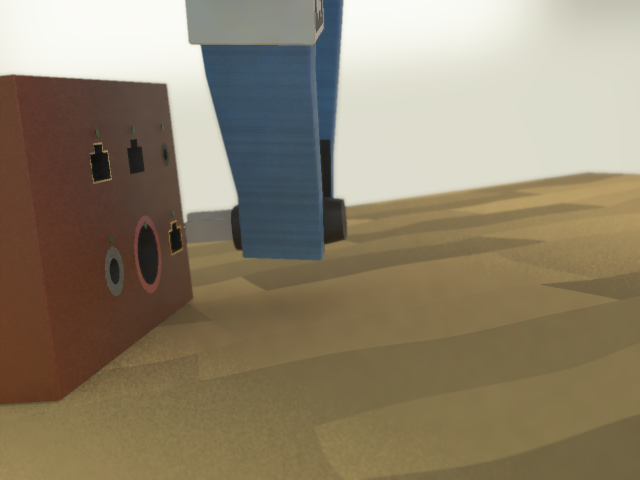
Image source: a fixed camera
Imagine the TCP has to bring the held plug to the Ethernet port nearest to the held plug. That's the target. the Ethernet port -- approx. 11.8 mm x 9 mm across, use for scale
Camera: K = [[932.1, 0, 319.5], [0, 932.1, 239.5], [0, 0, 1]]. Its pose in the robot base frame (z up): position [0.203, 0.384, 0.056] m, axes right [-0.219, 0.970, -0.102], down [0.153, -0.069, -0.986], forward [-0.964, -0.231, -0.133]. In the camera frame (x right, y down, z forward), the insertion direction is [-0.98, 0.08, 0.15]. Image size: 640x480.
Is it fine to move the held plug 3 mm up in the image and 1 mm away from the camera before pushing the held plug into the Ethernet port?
No. That move goes the wrong way. Move the held plug 3 mm down in the image and 1 mm away from the camera. Then push it straight in.
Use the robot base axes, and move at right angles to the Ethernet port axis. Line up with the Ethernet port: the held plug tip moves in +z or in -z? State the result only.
-z
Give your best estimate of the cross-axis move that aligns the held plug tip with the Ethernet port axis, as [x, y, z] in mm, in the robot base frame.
[-0.5, 0.0, -2.8]
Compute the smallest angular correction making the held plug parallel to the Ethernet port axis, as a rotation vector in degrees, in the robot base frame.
[1, 0, -2]
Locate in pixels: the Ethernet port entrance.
[175, 240]
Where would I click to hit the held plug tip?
[189, 230]
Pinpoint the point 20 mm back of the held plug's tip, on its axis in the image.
[252, 225]
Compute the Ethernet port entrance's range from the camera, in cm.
29.6 cm
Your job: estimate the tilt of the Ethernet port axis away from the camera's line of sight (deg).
72.4
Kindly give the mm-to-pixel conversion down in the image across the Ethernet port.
3.2
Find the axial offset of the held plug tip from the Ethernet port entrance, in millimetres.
5
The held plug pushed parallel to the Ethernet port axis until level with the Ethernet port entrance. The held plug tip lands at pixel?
[174, 231]
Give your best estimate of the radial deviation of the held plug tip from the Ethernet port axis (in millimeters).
3
